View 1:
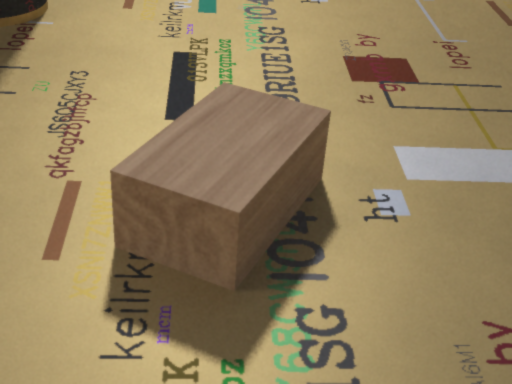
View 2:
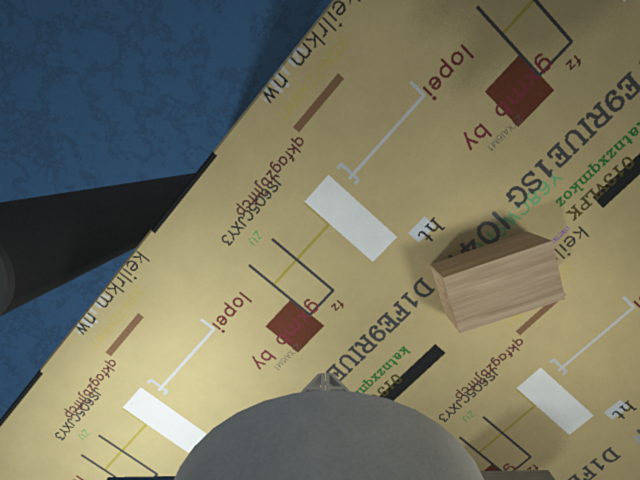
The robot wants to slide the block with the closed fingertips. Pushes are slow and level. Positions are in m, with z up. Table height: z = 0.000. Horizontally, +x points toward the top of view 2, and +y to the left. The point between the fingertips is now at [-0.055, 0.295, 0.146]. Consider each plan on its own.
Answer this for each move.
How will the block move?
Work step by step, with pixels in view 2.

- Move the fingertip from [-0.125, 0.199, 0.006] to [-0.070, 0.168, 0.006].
Center of mass: [494, 281]
Path: [439, 348] to [483, 285]
The line of the push goes through the center of mass.
The fingertip meets that side 49° from head-on, so it slides along it, and the force ends up left of the center of mass.
That turns it clockwise.
Answer: It slides, and turns clockwise by about 20° (seen from above).

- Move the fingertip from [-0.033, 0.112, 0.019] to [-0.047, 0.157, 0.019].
Center of mass: [494, 281]
Path: [573, 244] to [509, 262]
Looking along the push, its line passes 0.013 m right of the center of mass.
Pushing on the right turns it counterclockwise.
Answer: It slides, and turns counterclockwise by about 15° (seen from above).

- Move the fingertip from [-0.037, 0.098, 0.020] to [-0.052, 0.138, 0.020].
Center of mass: [494, 281]
Path: [592, 250] to [534, 269]
The line of the push goes through the center of mass.
That leaves almost no lever to turn it.
Answer: It slides along with almost no turn.

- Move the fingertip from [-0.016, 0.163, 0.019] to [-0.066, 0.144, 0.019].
Center of mass: [494, 281]
Path: [507, 222] to [523, 287]
Looking along the push, its line passes 0.018 m left of the center of mass.
Pushing on the left turns it clockwise.
Answer: It slides, and turns clockwise by about 40° (seen from above).

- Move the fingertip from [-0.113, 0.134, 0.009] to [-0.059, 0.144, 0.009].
Center of mass: [494, 281]
Path: [521, 336] to [518, 273]
Looking along the push, its line passes 0.022 m right of the center of mass.
Pushing on the right turns it counterclockwise.
Answer: It slides, and turns counterclockwise by about 30° (seen from above).

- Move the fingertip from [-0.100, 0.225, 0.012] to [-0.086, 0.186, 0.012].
Center of mass: [494, 281]
Path: [412, 323] to [462, 307]
Looking along the push, its line passes 0.015 m right of the center of mass.
Pushing on the right turns it counterclockwise.
Answer: It slides, and turns counterclockwise by about 10° (seen from above).

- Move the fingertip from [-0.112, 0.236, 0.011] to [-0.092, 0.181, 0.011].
Center of mass: [494, 281]
Path: [396, 337] to [467, 313]
Looking along the push, its line passes 0.022 m right of the center of mass.
Pushing on the right turns it counterclockwise.
Answer: It slides, and turns counterclockwise by about 15° (seen from above).
